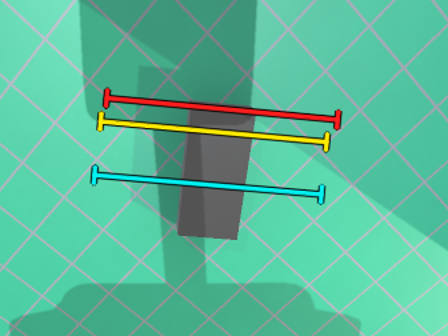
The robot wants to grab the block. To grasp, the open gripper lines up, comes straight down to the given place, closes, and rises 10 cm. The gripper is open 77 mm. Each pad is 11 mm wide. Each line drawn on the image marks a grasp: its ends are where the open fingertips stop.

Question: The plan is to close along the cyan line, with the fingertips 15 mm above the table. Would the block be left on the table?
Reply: Yes
